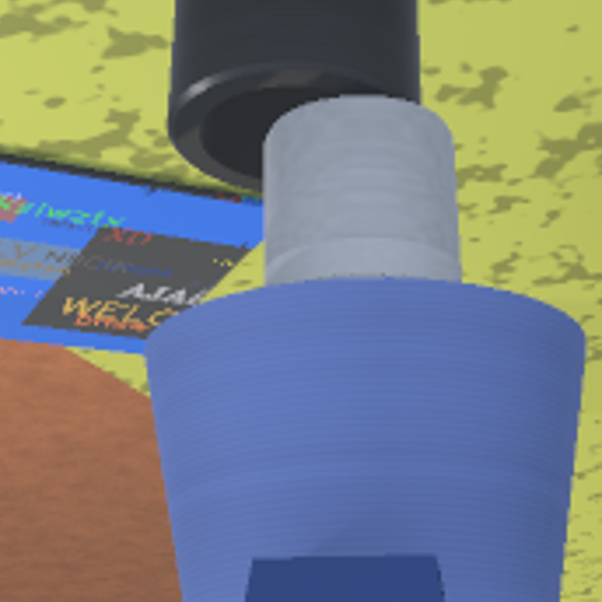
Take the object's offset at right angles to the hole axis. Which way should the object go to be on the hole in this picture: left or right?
left

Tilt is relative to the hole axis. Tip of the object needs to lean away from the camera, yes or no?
Yes

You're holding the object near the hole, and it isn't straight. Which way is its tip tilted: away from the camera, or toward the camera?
toward

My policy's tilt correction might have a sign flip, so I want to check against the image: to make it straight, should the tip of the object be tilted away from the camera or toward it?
The tip should be tilted away from the camera.

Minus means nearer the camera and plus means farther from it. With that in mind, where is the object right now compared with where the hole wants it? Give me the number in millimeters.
-1.0 mm
